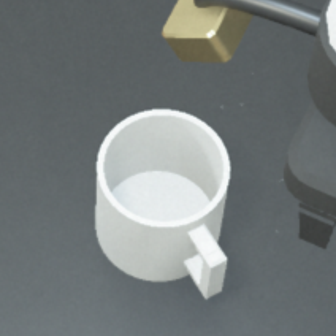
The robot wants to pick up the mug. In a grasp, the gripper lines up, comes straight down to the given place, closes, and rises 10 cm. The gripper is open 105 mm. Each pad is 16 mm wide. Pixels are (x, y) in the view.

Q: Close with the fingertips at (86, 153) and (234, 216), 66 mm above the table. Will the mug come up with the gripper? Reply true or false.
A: true
